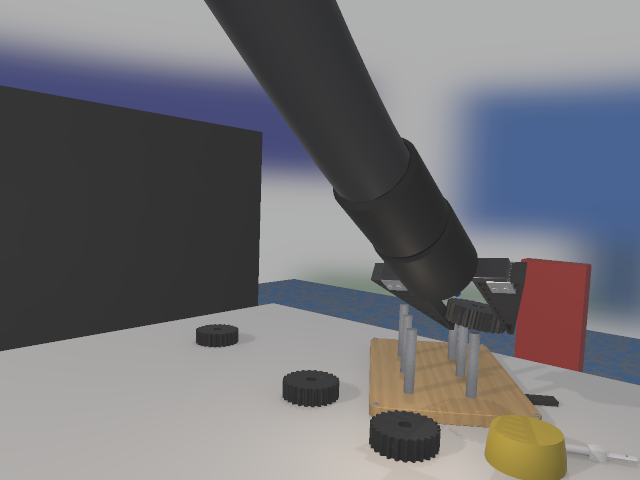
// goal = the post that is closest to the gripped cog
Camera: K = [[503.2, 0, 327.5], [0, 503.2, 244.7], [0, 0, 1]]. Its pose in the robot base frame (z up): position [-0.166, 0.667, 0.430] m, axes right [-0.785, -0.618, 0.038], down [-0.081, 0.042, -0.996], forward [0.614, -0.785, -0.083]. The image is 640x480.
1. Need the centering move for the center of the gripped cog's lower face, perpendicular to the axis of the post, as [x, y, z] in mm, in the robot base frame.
[0.2, -4.2, 0.0]
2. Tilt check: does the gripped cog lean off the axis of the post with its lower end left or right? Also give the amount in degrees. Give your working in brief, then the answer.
Lower end at (473, 323)
10 mm back along its center line: (476, 313)
If it were straight, that would be at (474, 312)
The difference has a component of 1.8 px right
At about 1.17 px/mm, that's 1.8 / 1.17 = 1.5 mm
Its top leans asin(1.5 / 10) = 9° that way, so its lower end points left
Answer: Left, 9°
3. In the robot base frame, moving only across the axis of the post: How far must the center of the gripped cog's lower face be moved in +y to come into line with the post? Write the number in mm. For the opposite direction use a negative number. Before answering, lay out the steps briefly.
Move right ≈ 1.4 mm, along [-0.93, -0.36, 0.00]
Move away from the camera ≈ 4.0 mm, along [0.36, -0.93, 0.00]
y: 1.4 × -0.36 + 4.0 × -0.93 = -4.2 mm
Answer: -4.2
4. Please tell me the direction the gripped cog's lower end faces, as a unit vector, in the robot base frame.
[0.13, 0.07, -0.99]
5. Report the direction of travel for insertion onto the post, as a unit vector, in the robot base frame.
[0.00, 0.00, -1.00]
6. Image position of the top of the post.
(474, 332)
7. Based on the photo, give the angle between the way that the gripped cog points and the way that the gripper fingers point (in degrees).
60°
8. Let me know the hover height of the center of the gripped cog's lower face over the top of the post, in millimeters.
9.0 mm
